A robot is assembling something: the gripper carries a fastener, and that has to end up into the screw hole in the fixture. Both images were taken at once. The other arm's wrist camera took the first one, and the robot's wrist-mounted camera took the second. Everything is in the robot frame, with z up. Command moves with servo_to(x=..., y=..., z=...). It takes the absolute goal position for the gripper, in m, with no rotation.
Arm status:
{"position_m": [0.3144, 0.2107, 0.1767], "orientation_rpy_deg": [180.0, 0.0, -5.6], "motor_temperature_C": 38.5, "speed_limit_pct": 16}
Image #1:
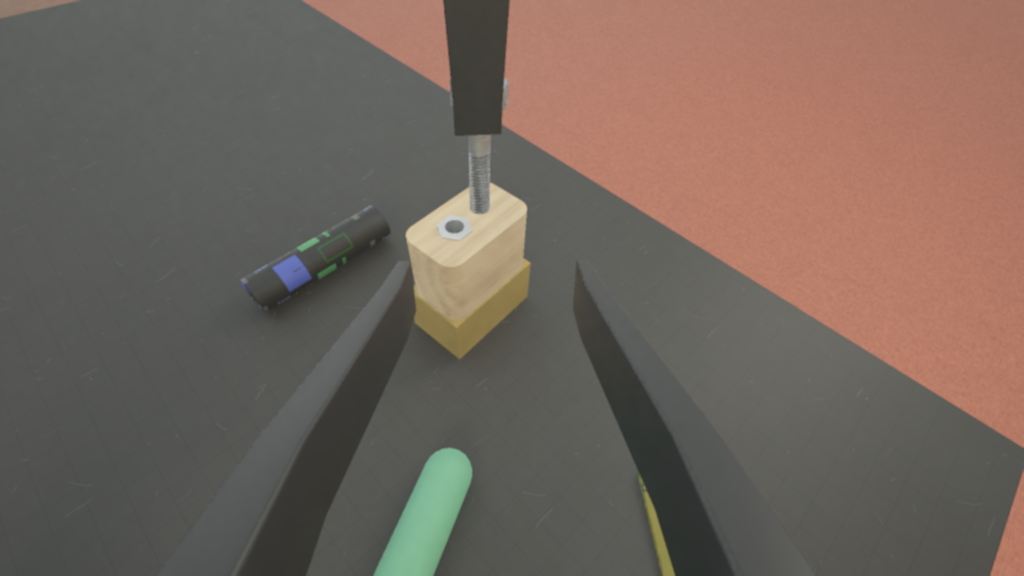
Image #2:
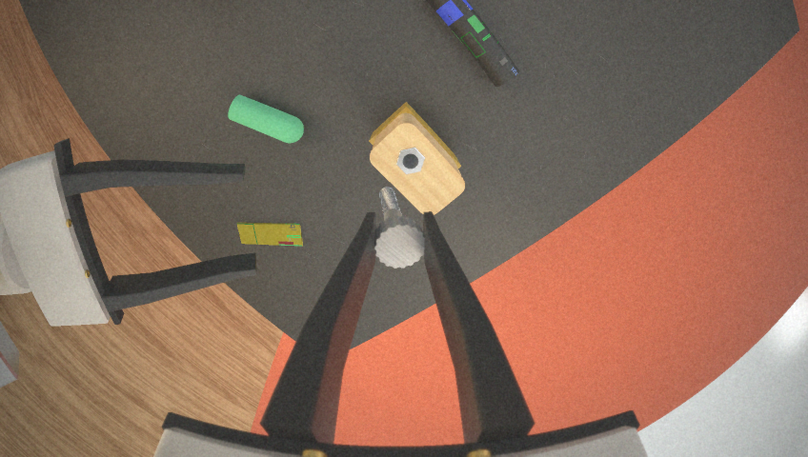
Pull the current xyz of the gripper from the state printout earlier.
[0.3144, 0.2107, 0.1767]
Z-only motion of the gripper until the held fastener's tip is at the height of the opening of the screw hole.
servo_to(x=0.3144, y=0.2107, z=0.1511)
